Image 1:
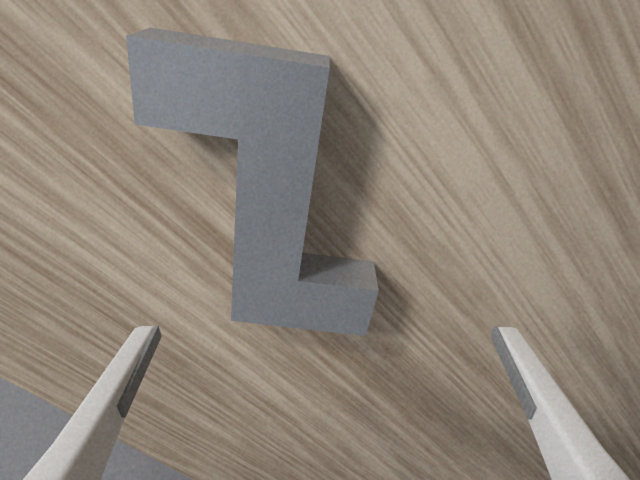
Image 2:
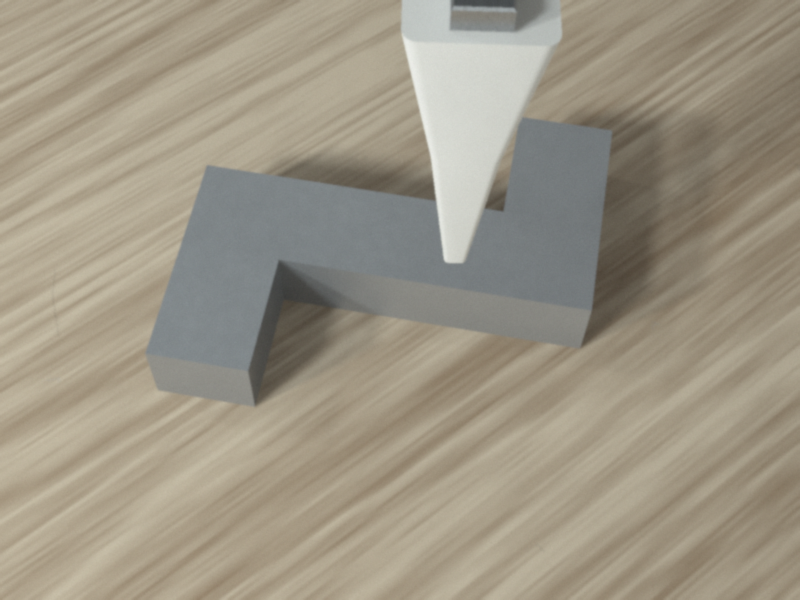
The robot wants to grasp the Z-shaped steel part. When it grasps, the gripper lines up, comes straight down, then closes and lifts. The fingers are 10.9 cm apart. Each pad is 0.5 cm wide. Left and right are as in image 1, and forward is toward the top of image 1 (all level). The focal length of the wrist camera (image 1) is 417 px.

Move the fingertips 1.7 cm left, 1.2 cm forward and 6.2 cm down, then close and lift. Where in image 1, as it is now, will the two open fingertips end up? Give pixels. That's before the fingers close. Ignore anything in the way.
[161, 209] and [410, 208]

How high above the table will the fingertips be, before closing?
0.9 cm

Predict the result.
It's held firmly, and lifts cleanly.
